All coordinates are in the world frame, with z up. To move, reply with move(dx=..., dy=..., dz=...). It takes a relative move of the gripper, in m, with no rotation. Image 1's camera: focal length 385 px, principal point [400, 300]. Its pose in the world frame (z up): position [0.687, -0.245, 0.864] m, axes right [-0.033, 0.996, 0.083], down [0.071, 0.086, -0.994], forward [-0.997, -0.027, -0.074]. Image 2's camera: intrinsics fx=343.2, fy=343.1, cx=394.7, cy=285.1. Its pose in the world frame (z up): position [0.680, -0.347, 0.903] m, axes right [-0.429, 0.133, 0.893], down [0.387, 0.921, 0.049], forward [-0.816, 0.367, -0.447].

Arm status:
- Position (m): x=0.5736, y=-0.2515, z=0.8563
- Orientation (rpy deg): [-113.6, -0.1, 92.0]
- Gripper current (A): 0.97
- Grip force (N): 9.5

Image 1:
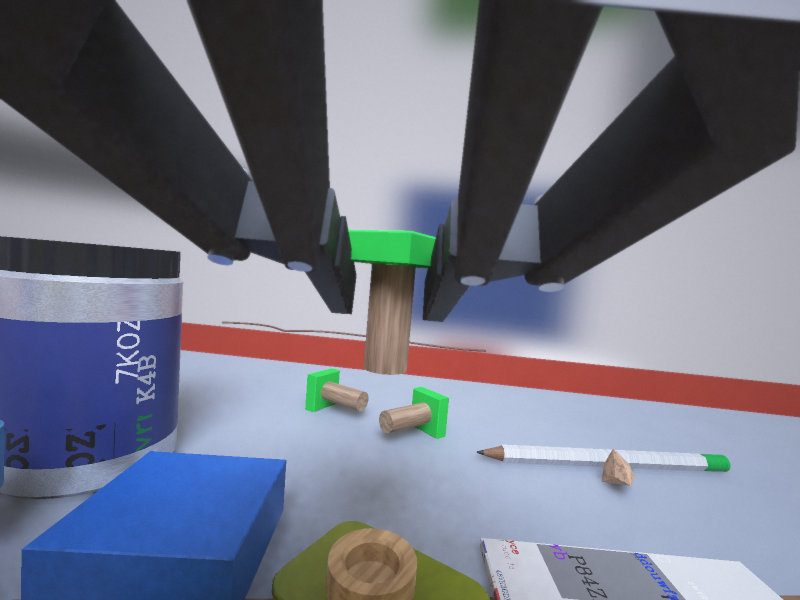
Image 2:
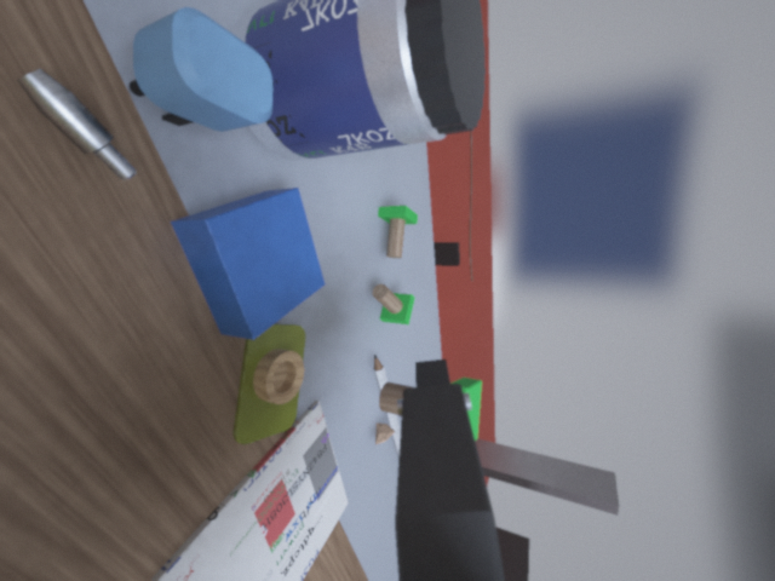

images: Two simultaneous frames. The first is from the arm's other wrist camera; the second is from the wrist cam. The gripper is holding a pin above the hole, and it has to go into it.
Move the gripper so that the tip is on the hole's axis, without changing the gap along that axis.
move(dx=0.0007, dy=0.0010, dz=0.0000)
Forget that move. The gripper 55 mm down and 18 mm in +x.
move(dx=0.0180, dy=0.0000, dz=-0.0550)
